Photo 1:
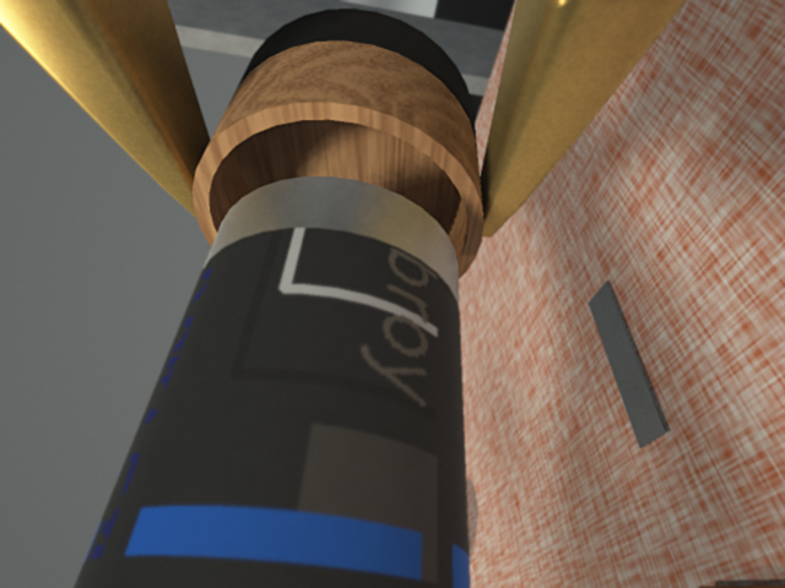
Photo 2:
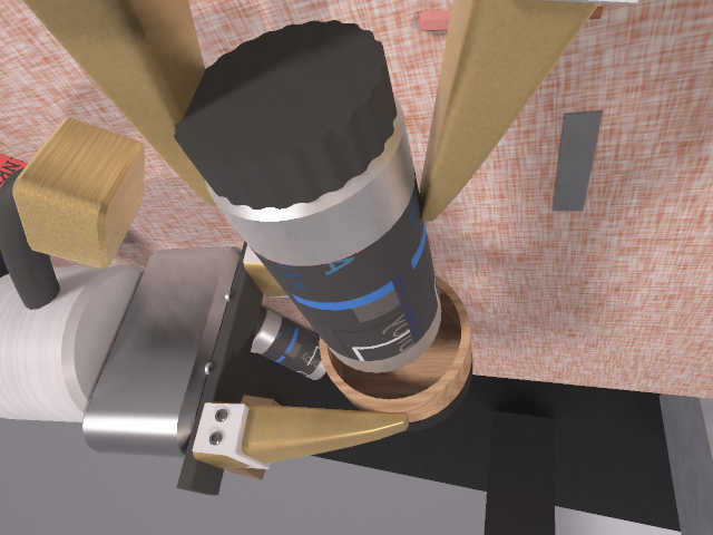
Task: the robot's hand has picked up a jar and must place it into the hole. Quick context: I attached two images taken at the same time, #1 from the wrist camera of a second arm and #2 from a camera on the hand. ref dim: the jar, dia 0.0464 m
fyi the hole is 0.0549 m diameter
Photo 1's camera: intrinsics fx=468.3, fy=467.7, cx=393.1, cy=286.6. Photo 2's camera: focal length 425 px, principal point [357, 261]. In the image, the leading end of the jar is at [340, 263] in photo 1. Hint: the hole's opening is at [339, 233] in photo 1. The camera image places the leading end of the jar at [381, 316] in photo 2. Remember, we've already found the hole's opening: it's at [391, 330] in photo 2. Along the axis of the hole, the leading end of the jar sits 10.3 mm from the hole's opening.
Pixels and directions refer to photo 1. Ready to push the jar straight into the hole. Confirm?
Yes. It's lined up and straight, so push it straight in.
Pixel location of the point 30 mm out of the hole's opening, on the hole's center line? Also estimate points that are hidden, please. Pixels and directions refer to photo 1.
[318, 354]
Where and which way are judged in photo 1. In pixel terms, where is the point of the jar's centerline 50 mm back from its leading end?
[292, 546]
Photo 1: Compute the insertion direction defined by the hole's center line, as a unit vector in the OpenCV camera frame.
[0.06, -0.79, 0.62]
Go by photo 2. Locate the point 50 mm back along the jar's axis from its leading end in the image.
[346, 240]
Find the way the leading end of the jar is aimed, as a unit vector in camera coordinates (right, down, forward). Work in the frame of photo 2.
[0.25, 0.55, 0.80]
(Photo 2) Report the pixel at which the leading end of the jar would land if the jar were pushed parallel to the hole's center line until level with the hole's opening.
[386, 327]
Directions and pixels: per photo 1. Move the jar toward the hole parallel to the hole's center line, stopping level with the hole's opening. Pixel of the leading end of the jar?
[346, 226]
